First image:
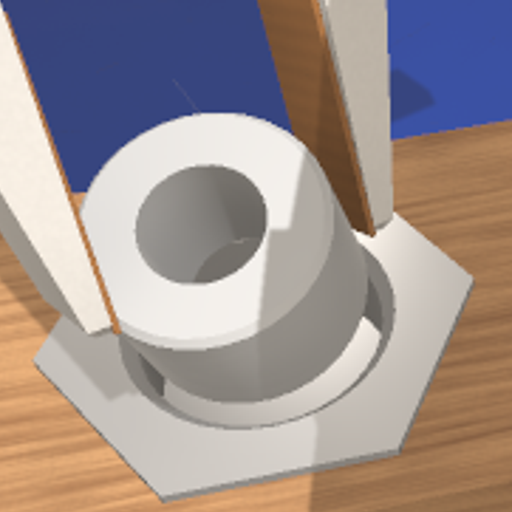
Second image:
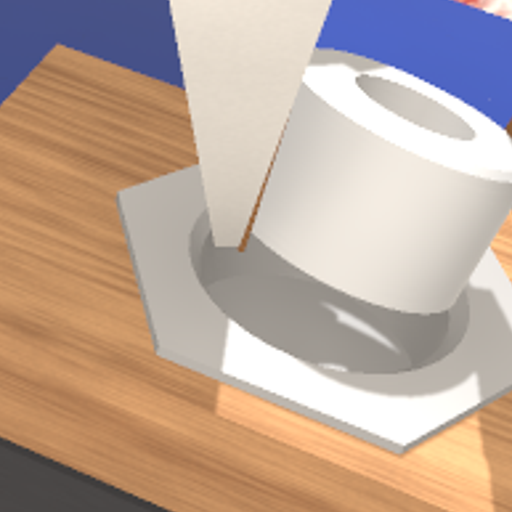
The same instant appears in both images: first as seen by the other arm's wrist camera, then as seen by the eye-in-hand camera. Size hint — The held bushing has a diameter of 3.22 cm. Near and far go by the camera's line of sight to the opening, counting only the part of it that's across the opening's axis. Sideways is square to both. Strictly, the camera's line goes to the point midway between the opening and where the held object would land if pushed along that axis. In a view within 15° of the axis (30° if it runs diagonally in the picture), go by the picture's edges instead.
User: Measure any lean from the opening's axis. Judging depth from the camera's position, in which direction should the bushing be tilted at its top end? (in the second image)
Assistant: Toward the camera's position
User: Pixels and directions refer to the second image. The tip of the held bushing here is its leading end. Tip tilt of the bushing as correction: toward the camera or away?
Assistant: As correction, the tip should be tilted 15° away from the camera.
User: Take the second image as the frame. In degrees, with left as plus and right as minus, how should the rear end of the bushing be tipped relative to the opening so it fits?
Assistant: +7°
